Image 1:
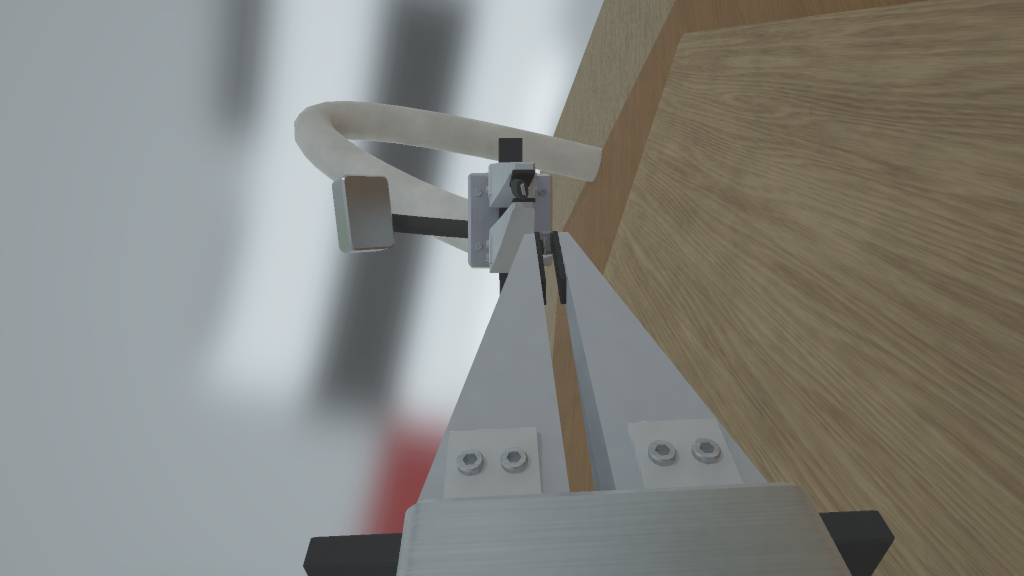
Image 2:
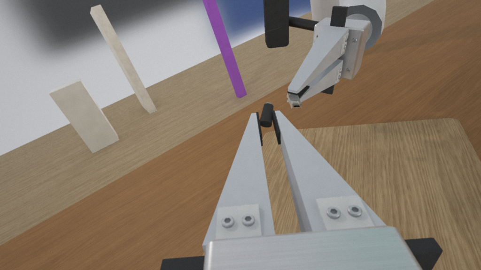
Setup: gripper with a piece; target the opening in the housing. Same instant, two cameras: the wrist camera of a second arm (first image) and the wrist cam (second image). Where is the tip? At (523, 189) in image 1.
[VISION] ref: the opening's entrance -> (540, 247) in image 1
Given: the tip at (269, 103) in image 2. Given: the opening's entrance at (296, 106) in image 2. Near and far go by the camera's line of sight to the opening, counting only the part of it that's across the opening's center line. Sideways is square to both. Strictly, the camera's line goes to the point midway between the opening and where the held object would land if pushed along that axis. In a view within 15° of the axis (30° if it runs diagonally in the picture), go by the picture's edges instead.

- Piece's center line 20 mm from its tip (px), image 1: (519, 189)
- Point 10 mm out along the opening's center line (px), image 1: (537, 249)
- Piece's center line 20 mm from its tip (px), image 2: (267, 115)
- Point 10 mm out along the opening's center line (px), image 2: (299, 112)
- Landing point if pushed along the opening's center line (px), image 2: (269, 102)
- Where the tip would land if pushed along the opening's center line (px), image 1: (523, 189)

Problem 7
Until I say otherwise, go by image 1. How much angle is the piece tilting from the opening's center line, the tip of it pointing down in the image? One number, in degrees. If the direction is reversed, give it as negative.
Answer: 11

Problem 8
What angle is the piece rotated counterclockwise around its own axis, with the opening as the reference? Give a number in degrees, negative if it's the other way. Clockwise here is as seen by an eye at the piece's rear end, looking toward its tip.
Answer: -9

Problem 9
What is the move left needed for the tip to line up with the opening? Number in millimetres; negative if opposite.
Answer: -6.3

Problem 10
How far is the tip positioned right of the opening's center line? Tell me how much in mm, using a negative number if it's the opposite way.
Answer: -6.3

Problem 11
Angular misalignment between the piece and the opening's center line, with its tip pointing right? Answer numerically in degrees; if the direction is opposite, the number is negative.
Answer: 1

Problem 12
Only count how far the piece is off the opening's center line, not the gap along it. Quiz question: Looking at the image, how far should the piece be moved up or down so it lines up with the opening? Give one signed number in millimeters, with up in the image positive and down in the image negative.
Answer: -22.3 mm

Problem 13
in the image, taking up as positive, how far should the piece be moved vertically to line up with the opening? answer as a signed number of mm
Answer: -22.3 mm

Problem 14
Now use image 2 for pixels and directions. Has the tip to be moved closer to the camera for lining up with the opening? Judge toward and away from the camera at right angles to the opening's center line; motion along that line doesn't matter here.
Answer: No

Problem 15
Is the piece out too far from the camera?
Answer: No
